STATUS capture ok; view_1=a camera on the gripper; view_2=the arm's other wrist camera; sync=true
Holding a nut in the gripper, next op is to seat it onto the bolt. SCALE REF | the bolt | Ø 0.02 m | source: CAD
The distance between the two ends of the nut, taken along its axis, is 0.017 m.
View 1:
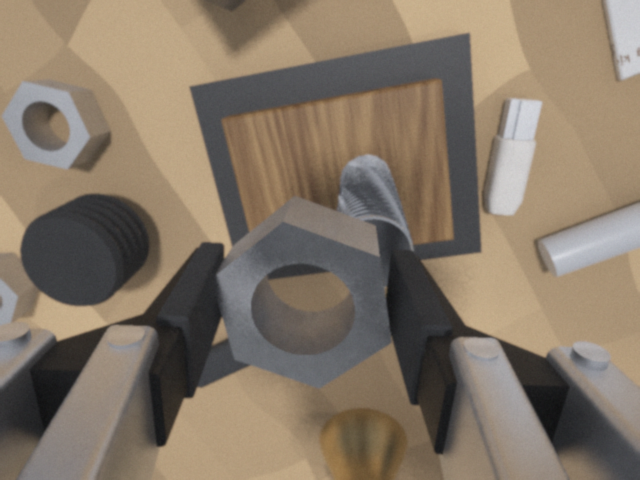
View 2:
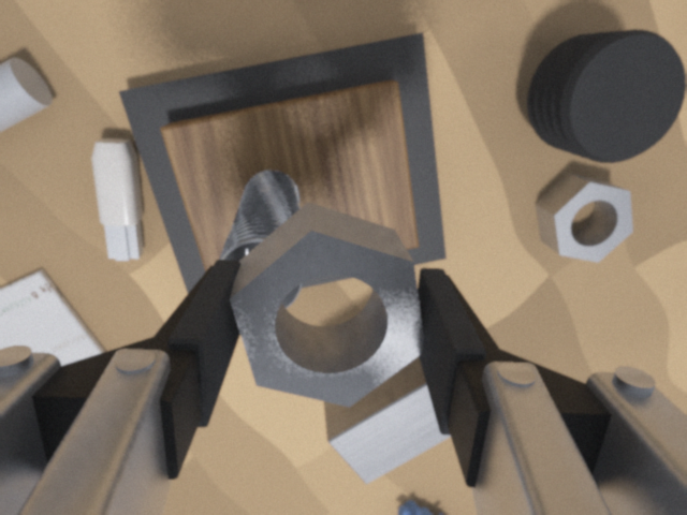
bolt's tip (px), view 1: [373, 254]
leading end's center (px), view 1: [310, 272]
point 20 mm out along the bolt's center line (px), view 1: [376, 295]
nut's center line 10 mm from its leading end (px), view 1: [306, 293]
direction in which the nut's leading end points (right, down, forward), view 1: [0.07, -0.36, 0.93]
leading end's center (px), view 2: [325, 284]
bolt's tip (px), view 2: [259, 279]
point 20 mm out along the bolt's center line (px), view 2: [253, 325]
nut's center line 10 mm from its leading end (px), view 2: [329, 307]
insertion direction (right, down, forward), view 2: [-0.10, -0.37, 0.92]
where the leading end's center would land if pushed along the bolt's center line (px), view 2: [323, 270]
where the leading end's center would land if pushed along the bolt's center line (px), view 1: [313, 259]

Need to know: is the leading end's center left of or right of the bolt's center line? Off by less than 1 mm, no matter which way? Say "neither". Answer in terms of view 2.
right

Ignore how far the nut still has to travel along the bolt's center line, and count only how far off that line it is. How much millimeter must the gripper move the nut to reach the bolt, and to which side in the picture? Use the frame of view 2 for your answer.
14 mm to the left

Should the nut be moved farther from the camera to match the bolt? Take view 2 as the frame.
Yes

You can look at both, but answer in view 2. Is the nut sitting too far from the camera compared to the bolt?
No
